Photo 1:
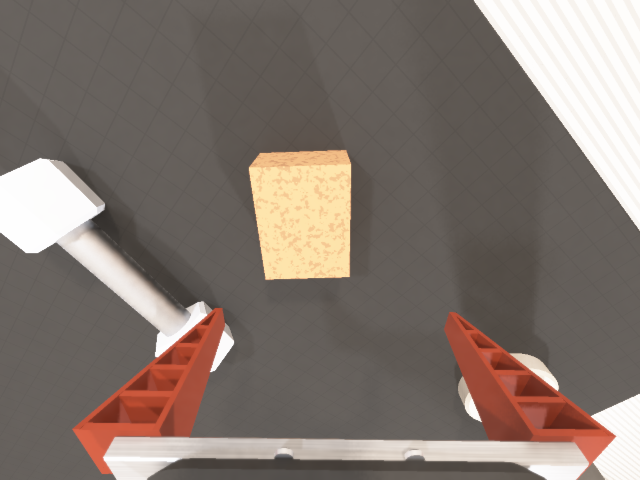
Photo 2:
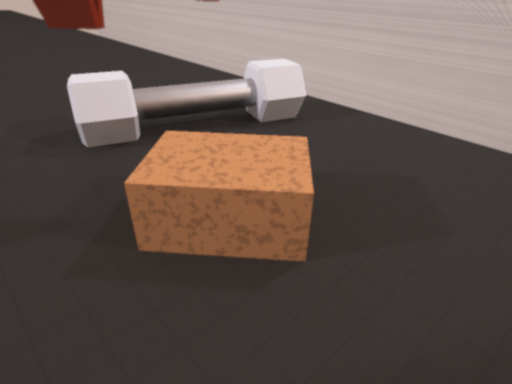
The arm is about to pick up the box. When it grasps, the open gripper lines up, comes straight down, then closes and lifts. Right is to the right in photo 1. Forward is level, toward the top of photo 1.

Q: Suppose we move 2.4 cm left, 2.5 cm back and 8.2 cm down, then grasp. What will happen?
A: It's held firmly, and lifts cleanly.

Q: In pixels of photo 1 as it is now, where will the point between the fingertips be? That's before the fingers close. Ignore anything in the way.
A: [297, 264]

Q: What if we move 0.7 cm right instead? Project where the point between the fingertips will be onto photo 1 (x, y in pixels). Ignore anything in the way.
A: [351, 318]

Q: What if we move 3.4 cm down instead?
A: [332, 275]

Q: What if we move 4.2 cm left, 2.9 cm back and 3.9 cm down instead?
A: [263, 309]

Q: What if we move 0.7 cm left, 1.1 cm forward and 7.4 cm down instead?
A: [319, 226]

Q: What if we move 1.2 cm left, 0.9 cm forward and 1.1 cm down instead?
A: [310, 288]

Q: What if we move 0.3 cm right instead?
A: [343, 318]

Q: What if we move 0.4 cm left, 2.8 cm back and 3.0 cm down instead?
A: [325, 317]

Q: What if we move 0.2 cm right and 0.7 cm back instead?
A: [339, 330]
